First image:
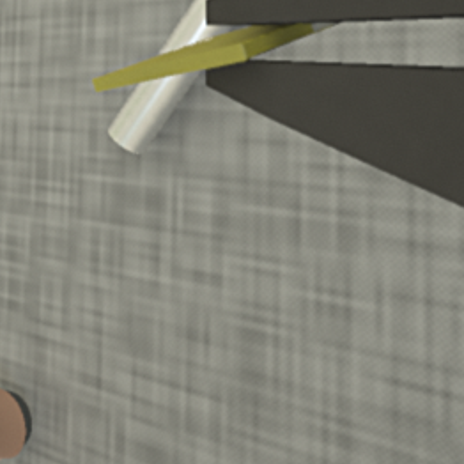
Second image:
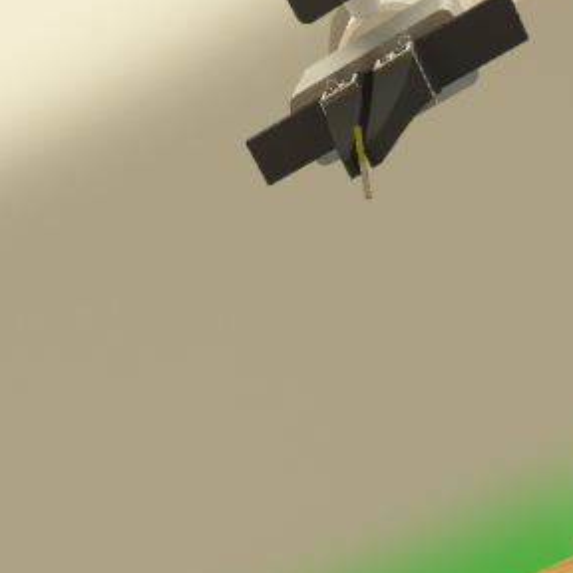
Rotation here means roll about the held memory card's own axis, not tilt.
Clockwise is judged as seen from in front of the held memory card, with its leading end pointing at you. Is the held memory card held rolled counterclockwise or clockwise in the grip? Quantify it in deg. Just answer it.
clockwise, 15 deg

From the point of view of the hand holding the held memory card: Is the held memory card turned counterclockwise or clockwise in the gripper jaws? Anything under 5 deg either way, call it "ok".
counterclockwise

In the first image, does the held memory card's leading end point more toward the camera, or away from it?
away
